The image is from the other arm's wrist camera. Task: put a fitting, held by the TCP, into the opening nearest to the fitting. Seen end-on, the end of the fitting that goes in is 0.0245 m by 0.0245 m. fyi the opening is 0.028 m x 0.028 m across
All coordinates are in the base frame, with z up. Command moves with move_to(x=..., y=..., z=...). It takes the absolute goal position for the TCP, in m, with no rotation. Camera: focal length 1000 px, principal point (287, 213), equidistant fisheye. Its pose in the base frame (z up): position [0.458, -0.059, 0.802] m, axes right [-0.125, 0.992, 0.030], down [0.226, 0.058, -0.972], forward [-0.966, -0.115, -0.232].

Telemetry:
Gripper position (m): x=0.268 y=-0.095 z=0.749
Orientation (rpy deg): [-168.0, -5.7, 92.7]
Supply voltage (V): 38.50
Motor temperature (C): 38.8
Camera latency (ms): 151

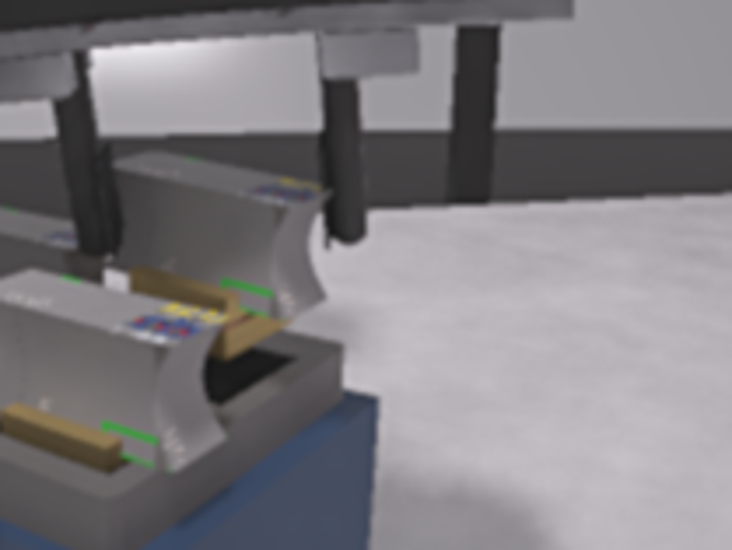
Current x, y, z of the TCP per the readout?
x=0.268 y=-0.095 z=0.749
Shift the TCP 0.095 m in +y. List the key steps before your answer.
Now at x=0.268 y=-0.095 z=0.749
Move by x=0.000 y=0.095 z=0.000
x: 0.268 + 0.000 = 0.268
y: -0.095 + 0.095 = 0.000
z: 0.749 + 0.000 = 0.749
Answer: move_to(x=0.268, y=0.000, z=0.749)
